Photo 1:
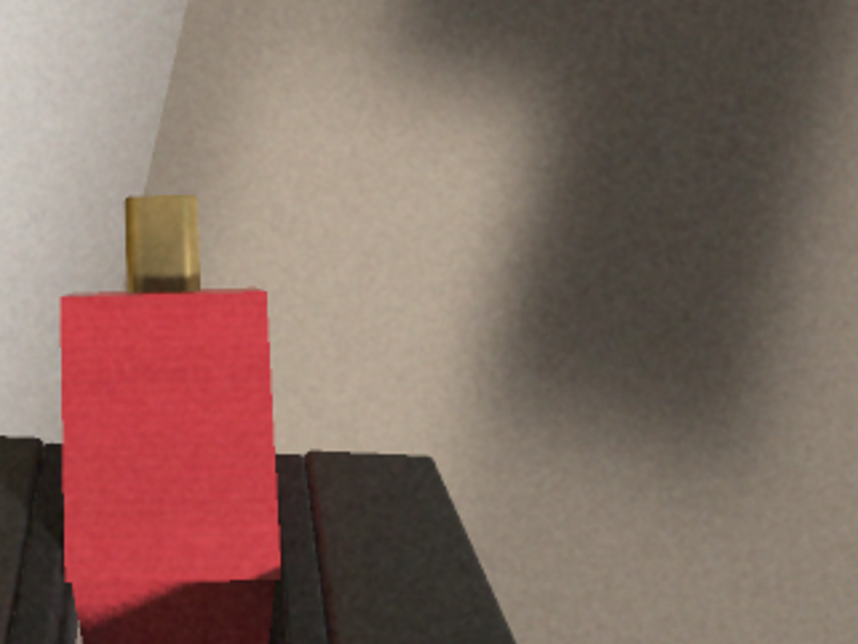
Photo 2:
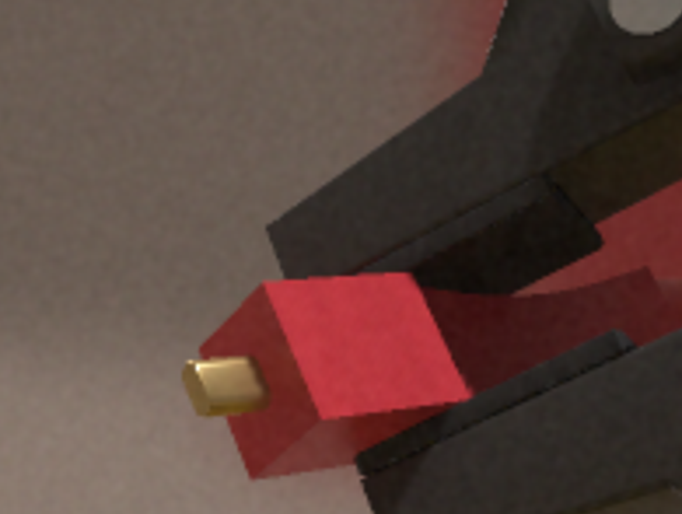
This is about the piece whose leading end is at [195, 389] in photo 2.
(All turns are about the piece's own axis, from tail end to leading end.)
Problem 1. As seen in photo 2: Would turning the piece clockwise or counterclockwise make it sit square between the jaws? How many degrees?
0°
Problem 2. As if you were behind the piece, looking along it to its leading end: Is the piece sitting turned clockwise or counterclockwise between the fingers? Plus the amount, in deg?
0°
